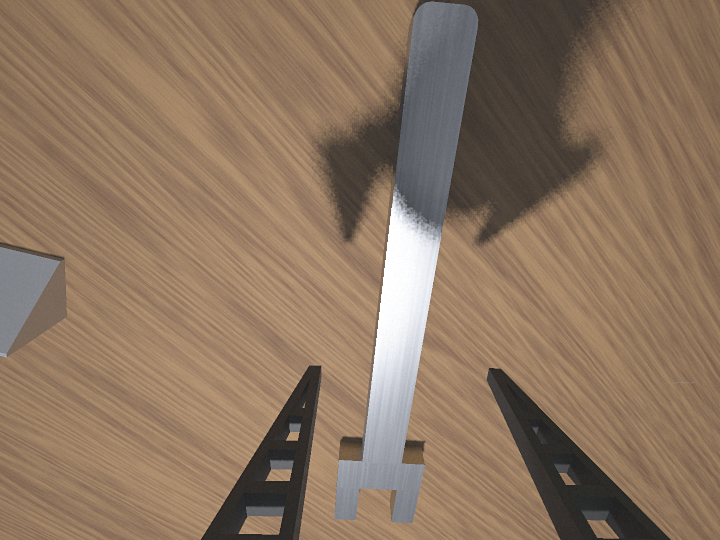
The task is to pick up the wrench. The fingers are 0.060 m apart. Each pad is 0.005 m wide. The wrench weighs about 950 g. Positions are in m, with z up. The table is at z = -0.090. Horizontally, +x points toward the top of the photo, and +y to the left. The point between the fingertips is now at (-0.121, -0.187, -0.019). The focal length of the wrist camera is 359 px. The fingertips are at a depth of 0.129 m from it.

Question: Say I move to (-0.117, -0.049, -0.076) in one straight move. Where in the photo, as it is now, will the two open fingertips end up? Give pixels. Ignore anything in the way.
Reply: (58, 291) and (178, 293)

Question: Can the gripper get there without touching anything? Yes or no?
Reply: Yes

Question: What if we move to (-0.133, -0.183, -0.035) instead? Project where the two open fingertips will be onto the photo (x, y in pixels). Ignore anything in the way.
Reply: (317, 370) and (462, 373)

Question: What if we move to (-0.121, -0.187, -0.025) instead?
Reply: (323, 360) and (482, 363)
